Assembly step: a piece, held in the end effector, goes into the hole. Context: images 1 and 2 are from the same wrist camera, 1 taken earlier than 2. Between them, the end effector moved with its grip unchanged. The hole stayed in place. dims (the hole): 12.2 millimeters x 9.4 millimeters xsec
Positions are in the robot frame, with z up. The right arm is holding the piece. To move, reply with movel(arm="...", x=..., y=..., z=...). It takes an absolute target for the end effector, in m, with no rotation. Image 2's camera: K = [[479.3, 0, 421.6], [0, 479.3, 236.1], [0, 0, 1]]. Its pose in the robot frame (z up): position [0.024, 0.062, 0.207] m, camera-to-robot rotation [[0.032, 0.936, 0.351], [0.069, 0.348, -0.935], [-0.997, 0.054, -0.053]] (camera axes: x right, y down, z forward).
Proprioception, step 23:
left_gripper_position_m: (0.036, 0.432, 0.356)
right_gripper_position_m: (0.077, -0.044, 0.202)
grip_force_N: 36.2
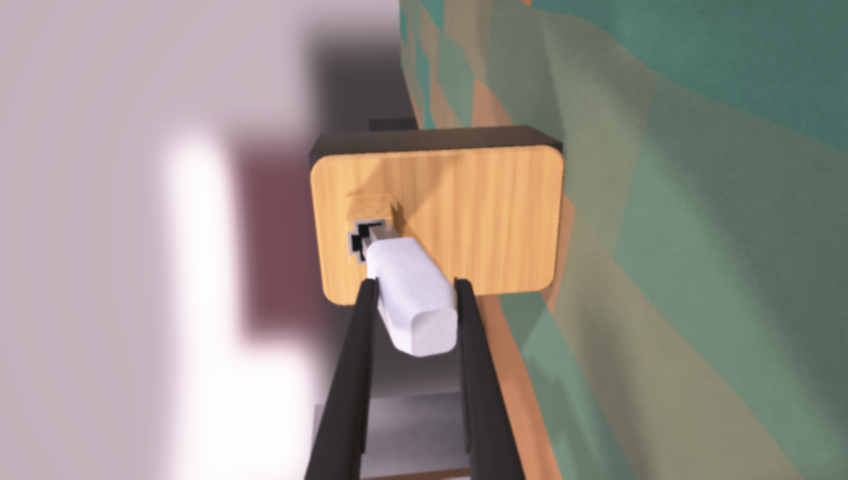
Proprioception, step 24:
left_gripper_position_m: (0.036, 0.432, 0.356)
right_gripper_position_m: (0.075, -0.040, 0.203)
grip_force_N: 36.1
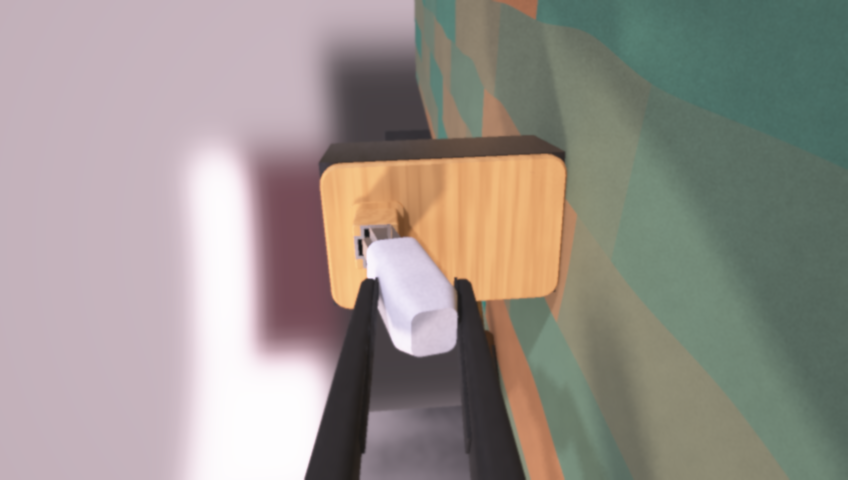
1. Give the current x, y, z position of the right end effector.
(0.075, -0.040, 0.203)
